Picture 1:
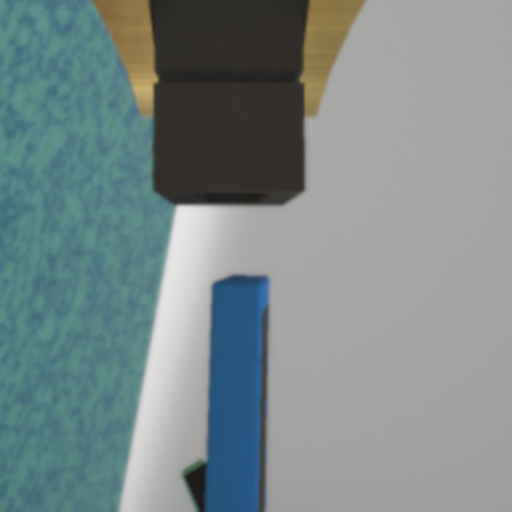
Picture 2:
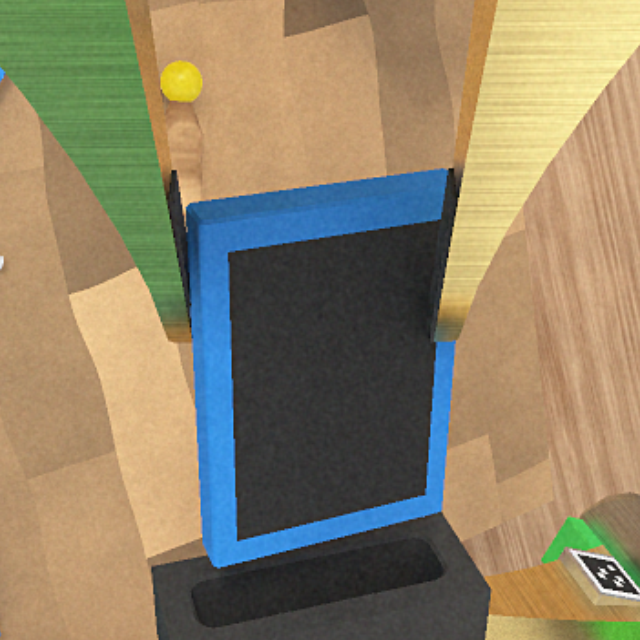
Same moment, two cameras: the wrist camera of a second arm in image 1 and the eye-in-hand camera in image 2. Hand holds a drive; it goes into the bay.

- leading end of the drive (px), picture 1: [244, 278]
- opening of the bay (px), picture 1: [228, 199]
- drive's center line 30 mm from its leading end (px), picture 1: [240, 455]
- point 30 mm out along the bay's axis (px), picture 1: [228, 371]
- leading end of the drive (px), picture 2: [324, 527]
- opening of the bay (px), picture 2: [319, 577]
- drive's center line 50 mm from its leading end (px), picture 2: [329, 260]
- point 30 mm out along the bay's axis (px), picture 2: [321, 441]
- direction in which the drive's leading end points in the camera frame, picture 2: [0.00, 0.89, 0.46]
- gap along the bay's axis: 13.9 mm
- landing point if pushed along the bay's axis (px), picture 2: [323, 588]
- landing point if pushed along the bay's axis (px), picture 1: [243, 199]
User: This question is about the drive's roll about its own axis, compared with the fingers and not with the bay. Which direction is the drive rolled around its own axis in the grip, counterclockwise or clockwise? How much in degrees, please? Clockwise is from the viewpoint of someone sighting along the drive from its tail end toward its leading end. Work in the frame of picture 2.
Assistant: counterclockwise, 21.7°
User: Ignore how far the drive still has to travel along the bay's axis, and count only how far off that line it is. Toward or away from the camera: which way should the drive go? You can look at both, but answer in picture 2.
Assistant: Away from the camera
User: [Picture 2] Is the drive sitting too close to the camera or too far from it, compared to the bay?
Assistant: Too close
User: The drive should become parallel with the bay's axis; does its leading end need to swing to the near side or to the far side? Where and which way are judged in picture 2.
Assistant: far side
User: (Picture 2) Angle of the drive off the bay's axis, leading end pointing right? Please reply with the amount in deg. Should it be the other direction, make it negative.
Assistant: 0.1
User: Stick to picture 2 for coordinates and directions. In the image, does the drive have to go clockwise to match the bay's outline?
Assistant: Yes.
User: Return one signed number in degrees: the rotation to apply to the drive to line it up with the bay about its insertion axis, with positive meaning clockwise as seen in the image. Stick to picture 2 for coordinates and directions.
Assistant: 4.4
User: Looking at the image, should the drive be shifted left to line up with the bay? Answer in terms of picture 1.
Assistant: Yes
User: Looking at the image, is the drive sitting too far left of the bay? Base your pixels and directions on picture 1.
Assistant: No
